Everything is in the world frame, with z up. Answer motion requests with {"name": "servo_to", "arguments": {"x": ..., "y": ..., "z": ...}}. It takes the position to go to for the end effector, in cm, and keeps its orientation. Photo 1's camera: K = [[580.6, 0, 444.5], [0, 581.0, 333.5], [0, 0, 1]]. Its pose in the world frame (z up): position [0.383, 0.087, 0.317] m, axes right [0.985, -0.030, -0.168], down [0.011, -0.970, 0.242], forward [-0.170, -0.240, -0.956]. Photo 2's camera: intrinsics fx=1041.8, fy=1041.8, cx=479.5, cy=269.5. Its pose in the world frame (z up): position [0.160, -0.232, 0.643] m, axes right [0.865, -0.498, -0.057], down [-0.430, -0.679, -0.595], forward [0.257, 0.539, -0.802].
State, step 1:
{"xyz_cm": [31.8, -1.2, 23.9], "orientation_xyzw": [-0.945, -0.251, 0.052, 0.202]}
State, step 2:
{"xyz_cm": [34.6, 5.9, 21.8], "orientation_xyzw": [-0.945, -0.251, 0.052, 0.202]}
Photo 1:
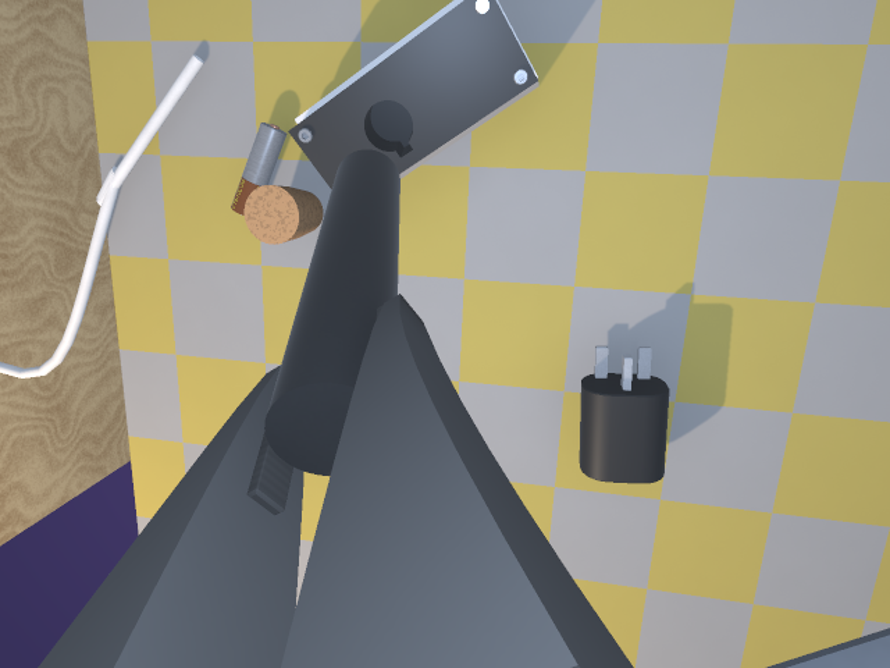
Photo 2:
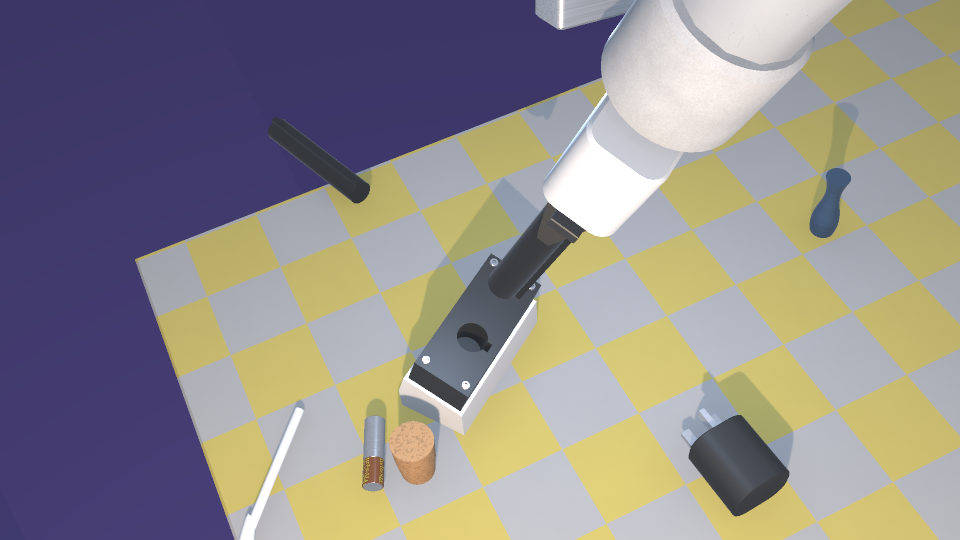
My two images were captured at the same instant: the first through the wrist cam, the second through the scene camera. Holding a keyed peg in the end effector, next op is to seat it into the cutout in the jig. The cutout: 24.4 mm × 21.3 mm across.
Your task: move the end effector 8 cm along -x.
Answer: {"name": "servo_to", "arguments": {"x": 26.6, "y": 5.9, "z": 21.8}}
